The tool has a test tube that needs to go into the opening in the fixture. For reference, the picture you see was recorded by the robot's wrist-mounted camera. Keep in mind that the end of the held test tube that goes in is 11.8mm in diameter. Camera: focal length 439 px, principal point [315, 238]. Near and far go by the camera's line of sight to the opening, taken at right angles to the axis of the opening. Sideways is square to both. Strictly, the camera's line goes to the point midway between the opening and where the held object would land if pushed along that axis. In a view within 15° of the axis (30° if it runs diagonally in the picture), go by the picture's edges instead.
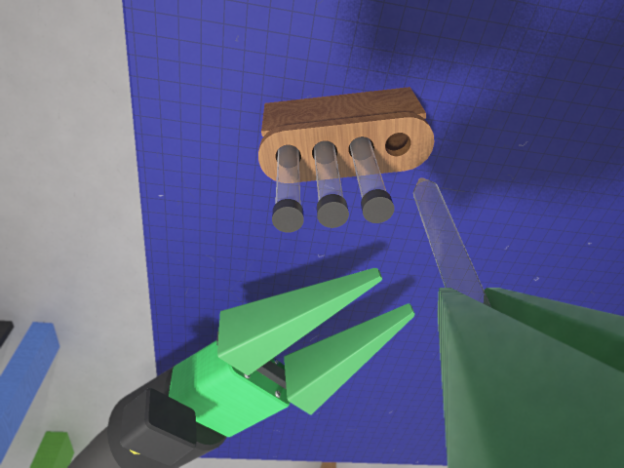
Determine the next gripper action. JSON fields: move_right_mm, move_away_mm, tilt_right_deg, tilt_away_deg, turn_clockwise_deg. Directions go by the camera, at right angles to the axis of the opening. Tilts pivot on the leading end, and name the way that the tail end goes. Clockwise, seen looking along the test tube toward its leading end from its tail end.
{"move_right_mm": -3.5, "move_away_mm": -2.0, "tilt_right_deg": 2, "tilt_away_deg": 2, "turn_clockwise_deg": 0}
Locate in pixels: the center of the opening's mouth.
[398, 144]
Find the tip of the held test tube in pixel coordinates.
[421, 180]
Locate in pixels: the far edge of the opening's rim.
[402, 154]
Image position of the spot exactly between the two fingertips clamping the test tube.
[466, 299]
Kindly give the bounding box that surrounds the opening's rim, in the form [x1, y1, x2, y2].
[385, 132, 410, 156]
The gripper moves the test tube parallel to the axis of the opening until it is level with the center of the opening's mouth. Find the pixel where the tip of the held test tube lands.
[405, 144]
